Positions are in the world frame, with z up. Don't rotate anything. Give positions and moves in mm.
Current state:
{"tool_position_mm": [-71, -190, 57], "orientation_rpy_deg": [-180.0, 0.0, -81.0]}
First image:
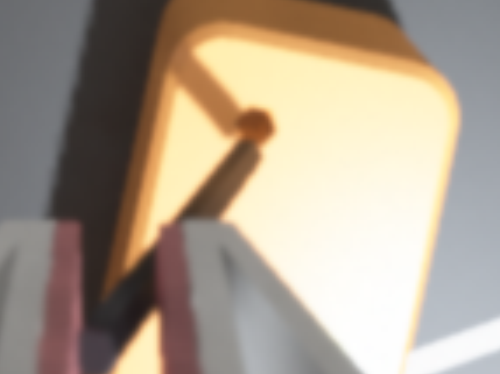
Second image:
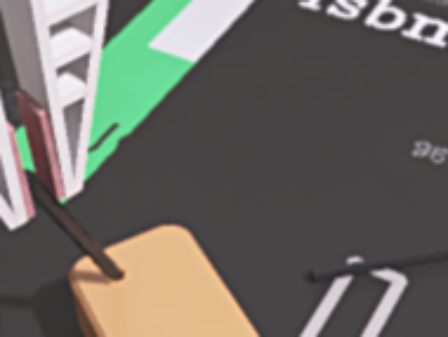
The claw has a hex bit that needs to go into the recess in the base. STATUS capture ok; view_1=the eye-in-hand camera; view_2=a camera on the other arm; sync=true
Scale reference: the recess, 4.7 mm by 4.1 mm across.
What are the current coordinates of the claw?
[-71, -190, 57]
